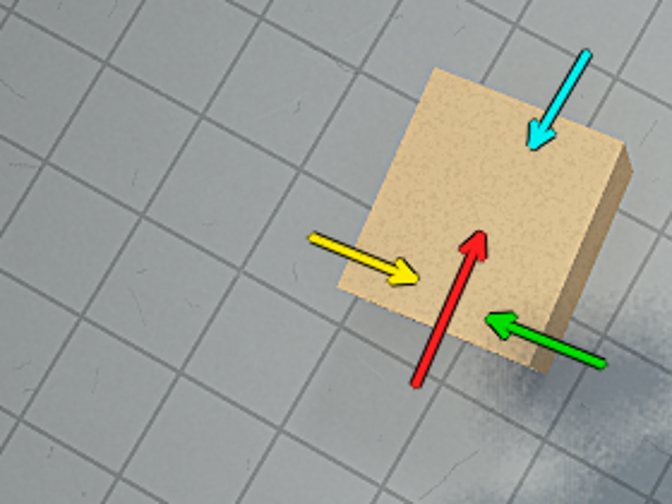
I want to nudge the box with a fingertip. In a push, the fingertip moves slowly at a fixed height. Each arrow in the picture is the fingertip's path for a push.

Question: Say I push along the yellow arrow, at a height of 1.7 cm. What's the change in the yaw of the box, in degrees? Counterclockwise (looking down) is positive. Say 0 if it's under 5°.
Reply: 22
